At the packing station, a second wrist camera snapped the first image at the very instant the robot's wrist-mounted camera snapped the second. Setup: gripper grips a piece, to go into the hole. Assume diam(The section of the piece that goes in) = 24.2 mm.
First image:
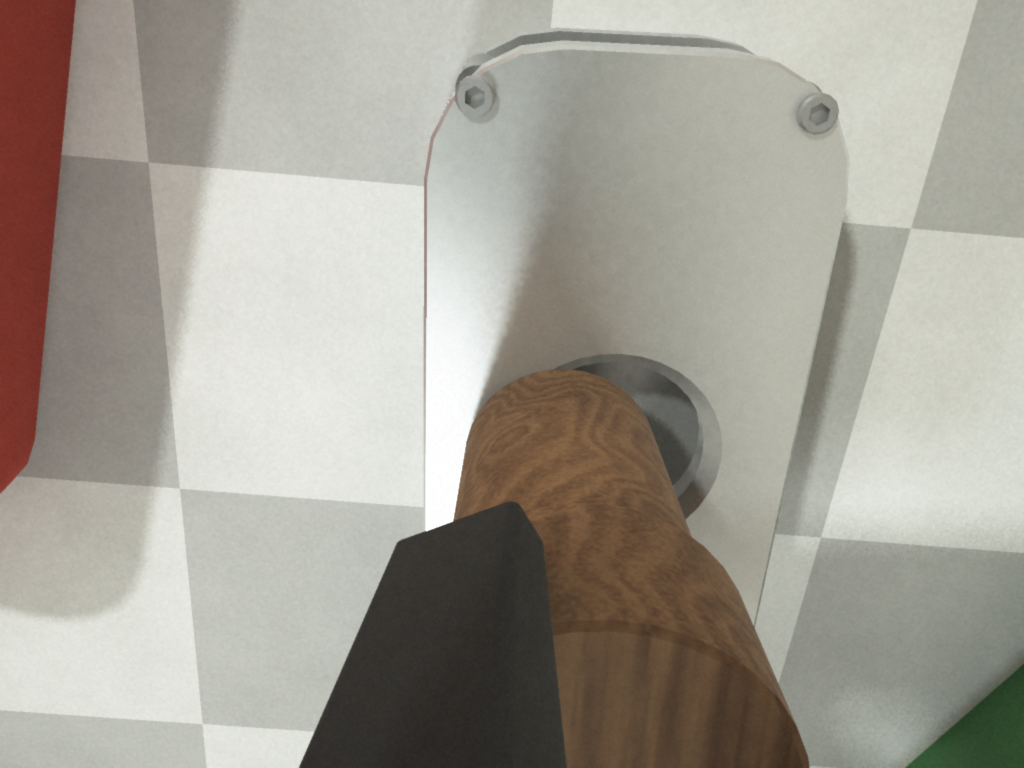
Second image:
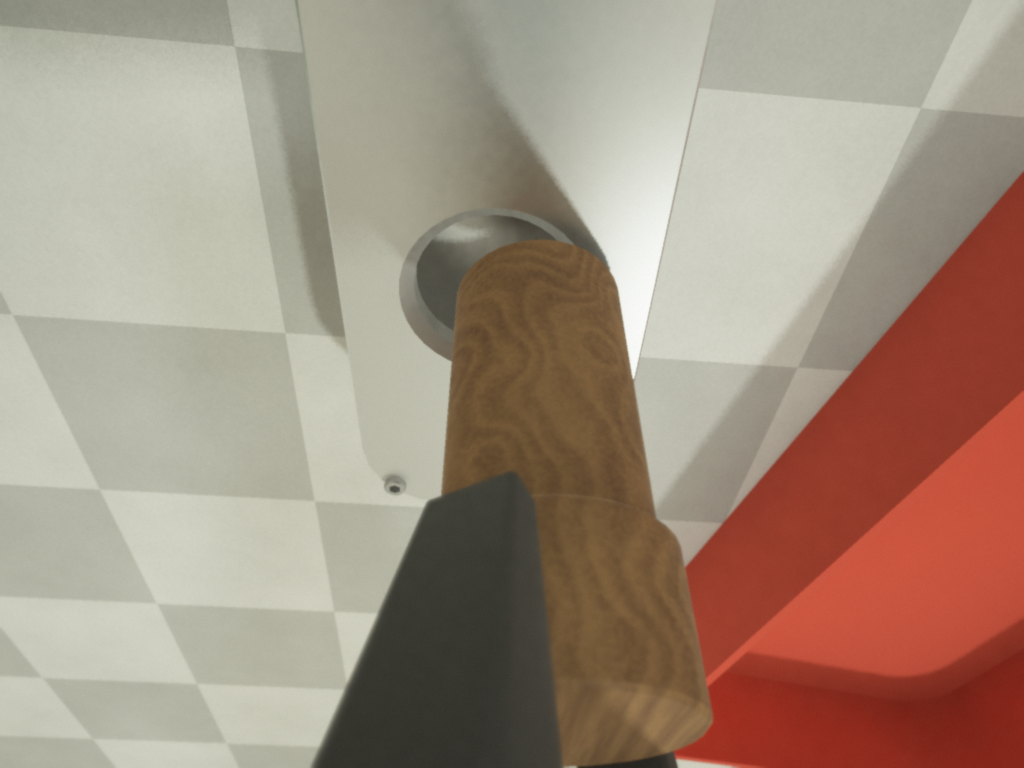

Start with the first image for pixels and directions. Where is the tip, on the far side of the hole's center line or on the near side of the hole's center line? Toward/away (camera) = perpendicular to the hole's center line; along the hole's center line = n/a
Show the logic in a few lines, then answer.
The first image: tip at (560, 460), hole at (609, 456)
The second image: tip at (537, 306), hole at (495, 297)
Let g be the gap along the axis, d the offset away from the first image's camera, and s the offset to the right in the first image
s ≈ -6.3 mm
In the first image it looks -0.5 mm out along the axis: 0.52 g + 0.85 d + 0.04 s = -0.5
In the second image it looks 1.1 mm out along the axis: 0.55 g - 0.82 d + 0.16 s = 1.1
Solving: g = 1.8 mm, d = -1.4 mm
Final answer: Near side
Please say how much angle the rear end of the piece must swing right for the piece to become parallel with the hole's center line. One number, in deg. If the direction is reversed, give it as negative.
-1
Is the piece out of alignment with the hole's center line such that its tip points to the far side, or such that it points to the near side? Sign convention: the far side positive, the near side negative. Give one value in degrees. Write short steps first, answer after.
If it were straight, the piece would be seen about 31° from end-on
It's seen about 23° from end-on
Its rear end leans 31 - 23 = 8° to the near side, so its tip points to the far side
Final answer: 8
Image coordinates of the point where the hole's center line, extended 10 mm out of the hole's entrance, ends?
(616, 499)
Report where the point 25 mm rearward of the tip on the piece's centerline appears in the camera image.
(569, 559)
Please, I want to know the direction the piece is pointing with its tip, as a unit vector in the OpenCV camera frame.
[0.01, -0.31, 0.95]
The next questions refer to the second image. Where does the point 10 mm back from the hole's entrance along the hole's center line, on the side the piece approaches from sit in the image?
(493, 337)
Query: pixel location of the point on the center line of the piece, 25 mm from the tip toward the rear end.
(543, 442)
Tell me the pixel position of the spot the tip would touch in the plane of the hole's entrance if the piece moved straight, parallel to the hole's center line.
(537, 299)
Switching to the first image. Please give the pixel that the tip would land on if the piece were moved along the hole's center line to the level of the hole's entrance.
(559, 453)
